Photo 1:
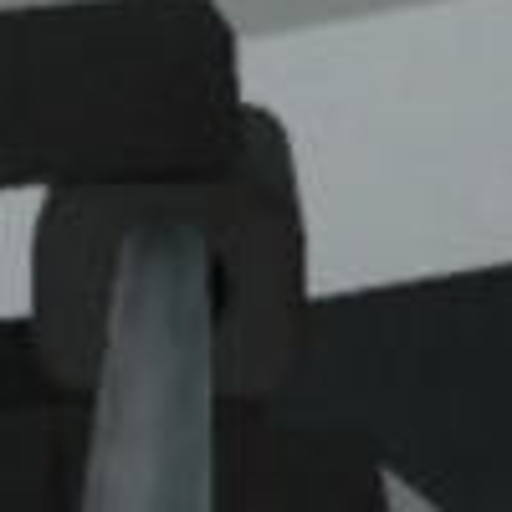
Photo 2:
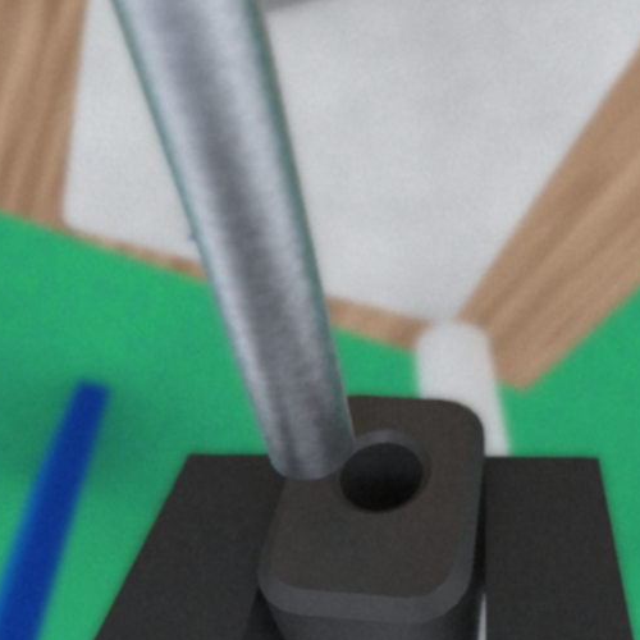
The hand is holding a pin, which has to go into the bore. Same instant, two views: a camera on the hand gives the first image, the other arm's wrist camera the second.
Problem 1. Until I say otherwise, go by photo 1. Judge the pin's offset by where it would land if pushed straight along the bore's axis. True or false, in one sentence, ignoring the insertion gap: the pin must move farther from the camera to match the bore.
True, it must move farther from the camera.
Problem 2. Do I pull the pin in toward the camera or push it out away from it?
Push it out away from the camera, 4.6 mm.
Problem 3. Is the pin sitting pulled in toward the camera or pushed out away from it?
Pulled in toward the camera, 4.6 mm.
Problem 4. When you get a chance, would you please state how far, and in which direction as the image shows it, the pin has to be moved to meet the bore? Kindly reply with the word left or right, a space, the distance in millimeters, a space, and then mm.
right 1.9 mm
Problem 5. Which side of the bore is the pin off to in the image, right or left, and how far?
Left, 1.9 mm
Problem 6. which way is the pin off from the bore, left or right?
left
